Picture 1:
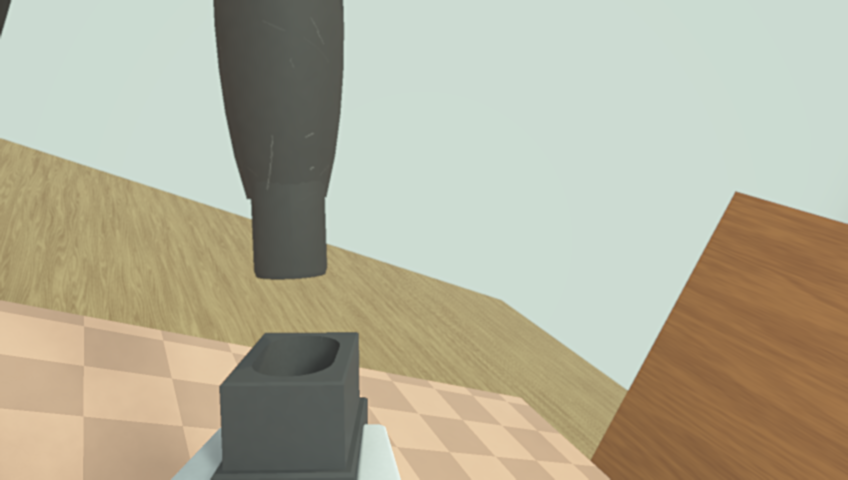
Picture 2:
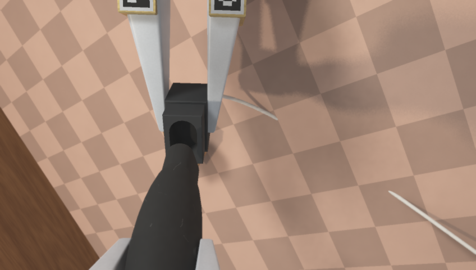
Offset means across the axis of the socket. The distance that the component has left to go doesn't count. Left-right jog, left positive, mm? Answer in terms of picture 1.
-1.1 mm
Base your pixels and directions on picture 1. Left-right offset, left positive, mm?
1.1 mm
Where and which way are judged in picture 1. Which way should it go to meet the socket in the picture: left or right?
Right
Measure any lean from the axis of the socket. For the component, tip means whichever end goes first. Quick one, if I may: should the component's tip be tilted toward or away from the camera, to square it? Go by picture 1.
Away
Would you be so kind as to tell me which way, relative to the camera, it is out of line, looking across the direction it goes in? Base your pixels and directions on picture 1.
Away from the camera
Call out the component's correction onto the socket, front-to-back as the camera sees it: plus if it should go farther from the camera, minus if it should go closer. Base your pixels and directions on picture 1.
-3.2 mm
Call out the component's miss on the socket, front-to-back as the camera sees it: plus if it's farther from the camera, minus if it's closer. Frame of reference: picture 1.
+3.2 mm
